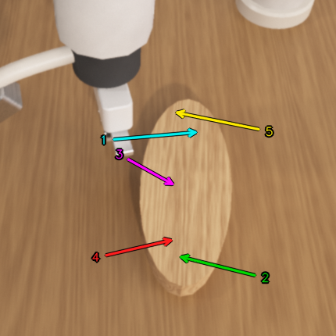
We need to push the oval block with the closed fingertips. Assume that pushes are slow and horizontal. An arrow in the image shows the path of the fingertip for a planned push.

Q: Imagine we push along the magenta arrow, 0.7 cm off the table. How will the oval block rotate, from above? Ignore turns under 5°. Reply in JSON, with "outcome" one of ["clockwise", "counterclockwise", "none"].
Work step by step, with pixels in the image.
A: The push goes from [128, 159] to [172, 183].
In the image, it goes mostly right.
The center of mass is at [184, 188].
The push's line passes through the center of mass.
Pushing right, through the center of mass, slides it with almost no turn.
Answer: {"outcome": "none"}
